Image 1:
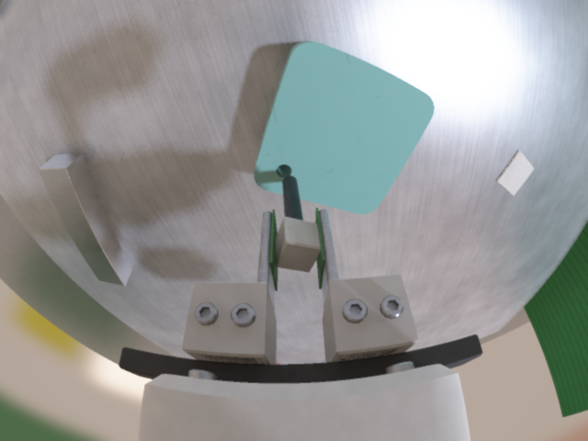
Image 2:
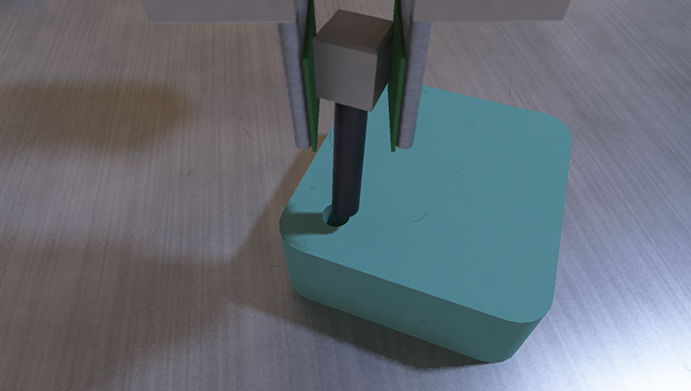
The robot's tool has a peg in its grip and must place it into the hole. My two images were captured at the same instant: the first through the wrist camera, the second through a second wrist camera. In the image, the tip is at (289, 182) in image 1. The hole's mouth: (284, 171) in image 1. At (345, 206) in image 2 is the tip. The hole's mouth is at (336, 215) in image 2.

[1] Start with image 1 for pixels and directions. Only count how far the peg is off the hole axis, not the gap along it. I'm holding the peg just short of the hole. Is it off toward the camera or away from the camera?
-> It's off away from the camera.
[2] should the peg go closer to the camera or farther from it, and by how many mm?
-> closer to the camera, 1.8 mm
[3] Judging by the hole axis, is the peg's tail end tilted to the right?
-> yes
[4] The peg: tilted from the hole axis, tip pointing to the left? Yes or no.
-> yes
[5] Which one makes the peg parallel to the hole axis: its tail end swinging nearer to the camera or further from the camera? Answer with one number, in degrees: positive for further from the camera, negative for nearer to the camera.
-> 4
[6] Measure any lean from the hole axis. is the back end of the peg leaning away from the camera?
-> no
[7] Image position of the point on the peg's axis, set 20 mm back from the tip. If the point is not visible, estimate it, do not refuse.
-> (293, 211)
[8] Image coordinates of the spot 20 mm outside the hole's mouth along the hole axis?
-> (283, 199)
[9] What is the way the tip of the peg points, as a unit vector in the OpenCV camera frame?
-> [-0.07, -0.61, 0.79]
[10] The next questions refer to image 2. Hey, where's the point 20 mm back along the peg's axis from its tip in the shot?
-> (349, 137)
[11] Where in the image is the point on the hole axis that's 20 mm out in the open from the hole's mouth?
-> (334, 156)
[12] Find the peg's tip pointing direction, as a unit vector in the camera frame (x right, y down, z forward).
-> [-0.04, 0.67, 0.74]
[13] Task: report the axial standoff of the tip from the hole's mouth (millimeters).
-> 5.8
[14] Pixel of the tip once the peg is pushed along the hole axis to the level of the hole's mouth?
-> (345, 221)
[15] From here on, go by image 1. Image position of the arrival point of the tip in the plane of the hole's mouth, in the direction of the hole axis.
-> (289, 174)
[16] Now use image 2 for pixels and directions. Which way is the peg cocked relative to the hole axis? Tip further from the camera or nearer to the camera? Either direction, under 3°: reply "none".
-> nearer
